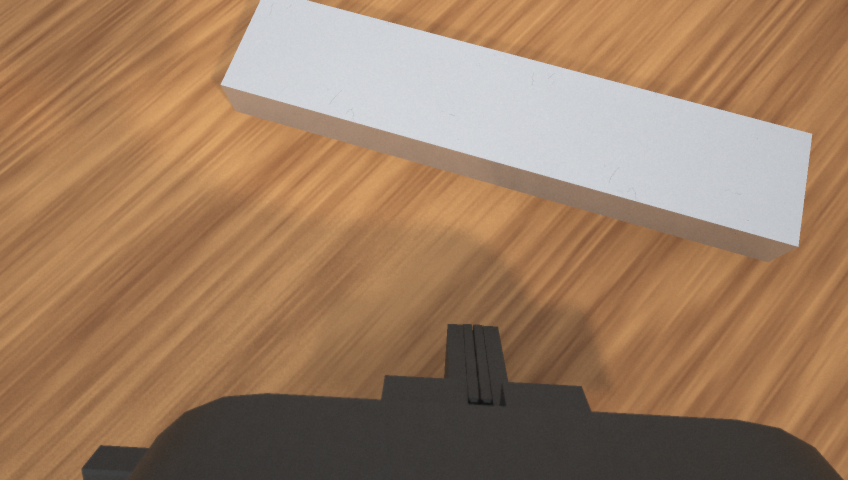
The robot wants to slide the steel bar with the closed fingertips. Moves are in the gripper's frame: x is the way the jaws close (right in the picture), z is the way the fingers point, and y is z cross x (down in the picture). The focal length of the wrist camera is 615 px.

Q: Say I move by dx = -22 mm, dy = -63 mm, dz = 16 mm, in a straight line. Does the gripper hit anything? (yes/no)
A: no

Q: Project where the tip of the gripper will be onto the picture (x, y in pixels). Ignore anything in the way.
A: [382, 45]

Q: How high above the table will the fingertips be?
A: 33 mm
